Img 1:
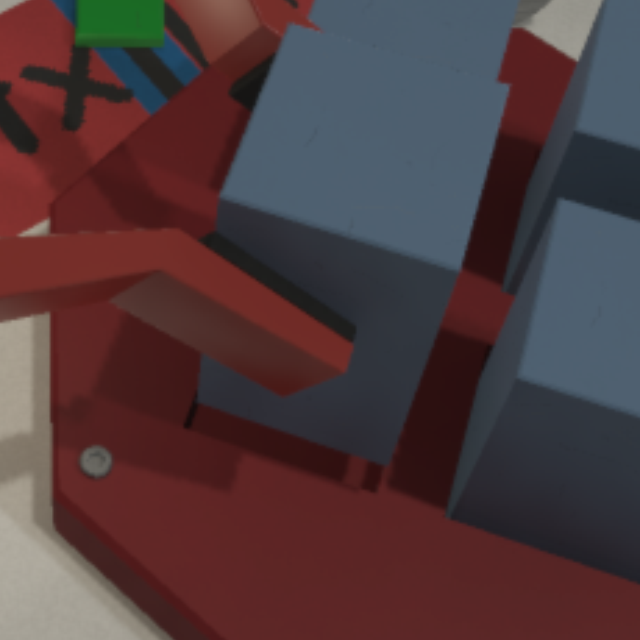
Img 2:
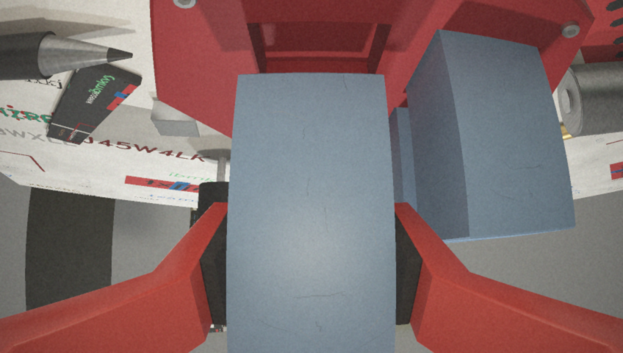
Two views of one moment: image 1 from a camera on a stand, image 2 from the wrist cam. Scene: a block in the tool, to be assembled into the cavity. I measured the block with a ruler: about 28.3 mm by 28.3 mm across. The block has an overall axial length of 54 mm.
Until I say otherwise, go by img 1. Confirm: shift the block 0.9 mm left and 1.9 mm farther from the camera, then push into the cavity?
Yes. It's already straight, so go ahead.
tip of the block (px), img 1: [318, 351]
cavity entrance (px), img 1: [306, 374]
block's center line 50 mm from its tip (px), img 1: [365, 155]
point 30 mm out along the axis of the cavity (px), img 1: [330, 274]
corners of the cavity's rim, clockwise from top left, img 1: [243, 265], [425, 323], [377, 494], [182, 427]
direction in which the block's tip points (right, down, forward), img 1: [-0.02, 0.60, 0.80]
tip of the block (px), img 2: [311, 103]
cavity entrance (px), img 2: [318, 61]
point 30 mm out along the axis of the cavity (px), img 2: [319, 182]
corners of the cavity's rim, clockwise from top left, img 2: [246, 23], [392, 24], [369, 91], [264, 91]
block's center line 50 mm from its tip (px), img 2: [311, 329]
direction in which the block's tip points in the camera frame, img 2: [0.00, -0.97, 0.23]
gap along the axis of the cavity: 11.2 mm
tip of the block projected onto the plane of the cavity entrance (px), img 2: [311, 63]
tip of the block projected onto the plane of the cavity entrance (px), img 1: [309, 386]

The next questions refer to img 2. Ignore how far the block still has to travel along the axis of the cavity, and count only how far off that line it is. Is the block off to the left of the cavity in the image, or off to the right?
It's off to the left.
